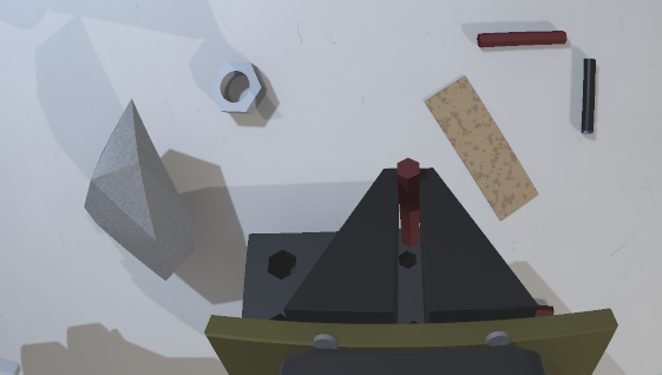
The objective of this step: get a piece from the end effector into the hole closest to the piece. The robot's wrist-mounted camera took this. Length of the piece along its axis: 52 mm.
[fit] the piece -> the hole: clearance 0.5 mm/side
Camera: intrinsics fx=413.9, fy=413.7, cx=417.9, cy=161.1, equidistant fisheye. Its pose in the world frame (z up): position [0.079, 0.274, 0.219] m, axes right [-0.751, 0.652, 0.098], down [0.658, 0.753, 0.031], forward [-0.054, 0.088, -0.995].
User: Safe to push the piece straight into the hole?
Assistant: Not yet. Swing the piece's rear end 3° right, pivoting on its tip. Roll it 4° counterclockwise, as seen from its rear end. Then guide it straight in.

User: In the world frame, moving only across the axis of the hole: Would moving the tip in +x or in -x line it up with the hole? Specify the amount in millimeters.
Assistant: 0 mm

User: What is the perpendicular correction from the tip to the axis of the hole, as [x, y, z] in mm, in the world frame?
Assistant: [0.4, -0.3, 0.0]

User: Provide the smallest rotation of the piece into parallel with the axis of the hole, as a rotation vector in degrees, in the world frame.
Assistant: [-2, -1, -2]

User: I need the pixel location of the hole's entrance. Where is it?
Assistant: [407, 259]

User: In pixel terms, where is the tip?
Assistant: [410, 238]

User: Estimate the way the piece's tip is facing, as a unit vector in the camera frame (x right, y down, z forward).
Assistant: [0.00, 0.58, 0.81]

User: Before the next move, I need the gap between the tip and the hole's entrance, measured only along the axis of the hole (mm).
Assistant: 23

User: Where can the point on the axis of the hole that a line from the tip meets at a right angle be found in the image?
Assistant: [409, 238]

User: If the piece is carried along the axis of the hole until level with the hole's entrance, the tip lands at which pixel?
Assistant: [408, 259]

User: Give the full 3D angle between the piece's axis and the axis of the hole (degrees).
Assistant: 3
